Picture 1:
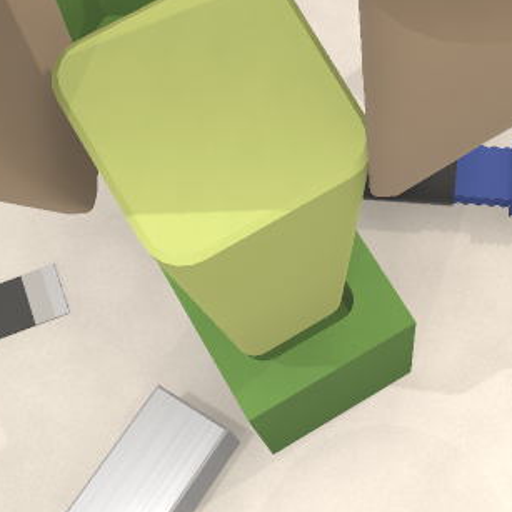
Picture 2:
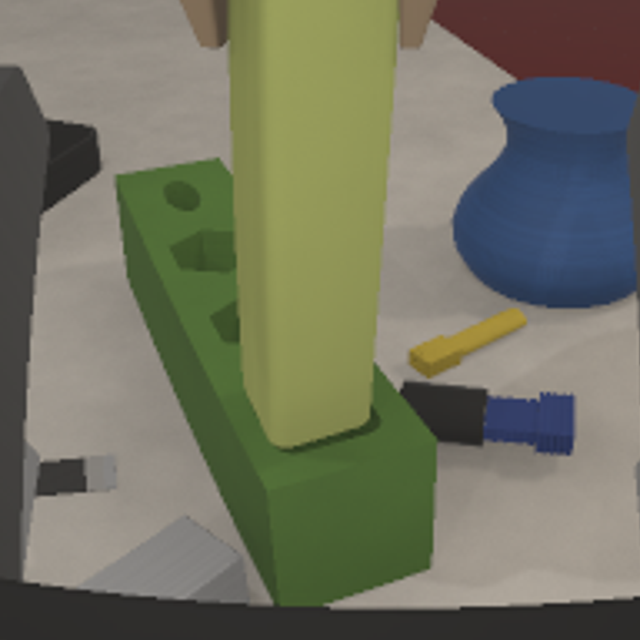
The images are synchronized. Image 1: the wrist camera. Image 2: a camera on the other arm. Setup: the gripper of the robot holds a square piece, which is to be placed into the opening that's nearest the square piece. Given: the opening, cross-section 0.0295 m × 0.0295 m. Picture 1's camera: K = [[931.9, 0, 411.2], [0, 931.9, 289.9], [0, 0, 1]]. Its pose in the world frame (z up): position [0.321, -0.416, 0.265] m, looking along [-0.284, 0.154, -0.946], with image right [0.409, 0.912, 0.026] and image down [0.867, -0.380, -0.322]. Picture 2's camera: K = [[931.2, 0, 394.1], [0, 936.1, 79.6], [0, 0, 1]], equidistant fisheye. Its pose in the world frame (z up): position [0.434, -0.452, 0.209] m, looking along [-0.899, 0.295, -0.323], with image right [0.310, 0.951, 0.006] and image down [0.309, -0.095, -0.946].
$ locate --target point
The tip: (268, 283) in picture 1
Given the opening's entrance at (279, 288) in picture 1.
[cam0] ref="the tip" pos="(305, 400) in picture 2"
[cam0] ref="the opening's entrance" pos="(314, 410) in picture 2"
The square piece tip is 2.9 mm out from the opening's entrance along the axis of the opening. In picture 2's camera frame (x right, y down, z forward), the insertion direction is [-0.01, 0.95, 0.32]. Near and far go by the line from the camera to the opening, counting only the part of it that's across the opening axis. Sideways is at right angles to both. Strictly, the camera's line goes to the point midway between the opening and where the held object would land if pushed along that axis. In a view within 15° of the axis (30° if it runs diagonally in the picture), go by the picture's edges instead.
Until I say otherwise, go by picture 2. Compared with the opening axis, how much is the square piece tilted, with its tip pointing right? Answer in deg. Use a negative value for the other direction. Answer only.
-2
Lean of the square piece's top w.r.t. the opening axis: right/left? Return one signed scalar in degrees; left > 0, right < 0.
-2
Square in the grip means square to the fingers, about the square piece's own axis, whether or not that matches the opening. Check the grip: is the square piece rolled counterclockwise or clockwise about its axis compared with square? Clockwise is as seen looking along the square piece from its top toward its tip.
counterclockwise
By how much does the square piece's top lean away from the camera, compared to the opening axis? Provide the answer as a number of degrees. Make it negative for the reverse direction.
-11
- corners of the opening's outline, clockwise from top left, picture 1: (196, 269), (301, 211), (362, 307), (255, 369)
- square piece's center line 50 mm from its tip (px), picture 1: (256, 242)
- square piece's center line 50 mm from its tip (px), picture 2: (306, 257)
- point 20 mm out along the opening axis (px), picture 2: (311, 349)
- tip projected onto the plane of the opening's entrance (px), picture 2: (306, 409)
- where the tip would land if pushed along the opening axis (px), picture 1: (270, 287)
